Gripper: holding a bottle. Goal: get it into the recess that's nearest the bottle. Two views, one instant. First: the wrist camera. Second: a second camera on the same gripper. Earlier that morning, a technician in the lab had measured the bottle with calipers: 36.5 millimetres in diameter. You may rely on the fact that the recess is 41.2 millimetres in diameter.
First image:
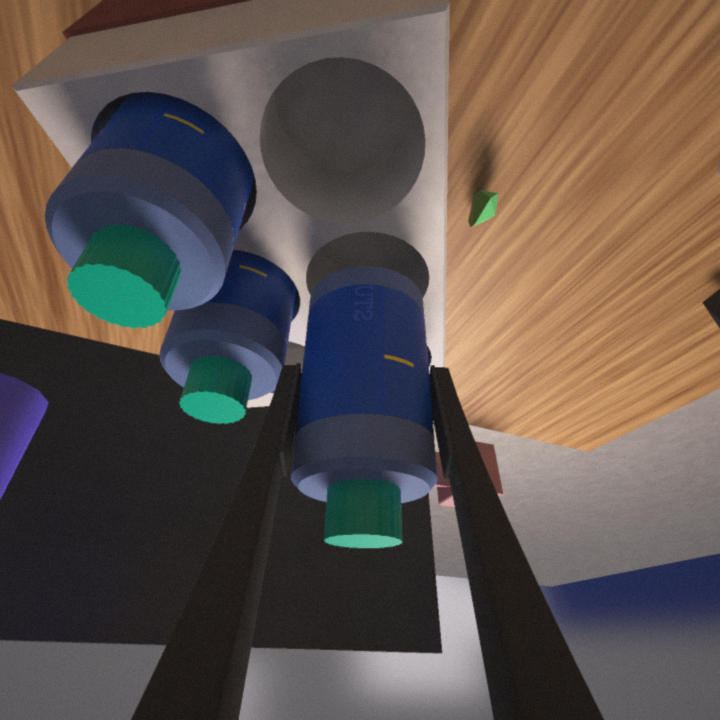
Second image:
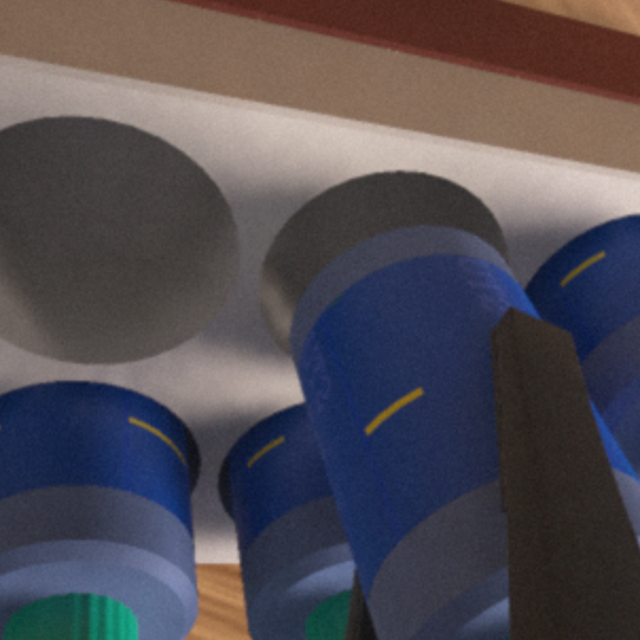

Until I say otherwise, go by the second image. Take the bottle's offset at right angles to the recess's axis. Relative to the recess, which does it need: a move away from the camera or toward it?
toward
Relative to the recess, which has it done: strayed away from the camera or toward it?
away
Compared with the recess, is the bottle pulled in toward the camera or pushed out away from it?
Pushed out
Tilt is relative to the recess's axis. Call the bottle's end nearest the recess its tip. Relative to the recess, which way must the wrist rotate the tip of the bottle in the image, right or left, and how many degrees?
Right, 3 degrees
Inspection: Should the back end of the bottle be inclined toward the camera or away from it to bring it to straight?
The back end should be inclined 3° toward the camera.
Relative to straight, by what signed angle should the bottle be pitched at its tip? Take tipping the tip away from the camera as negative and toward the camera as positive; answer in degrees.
-3°
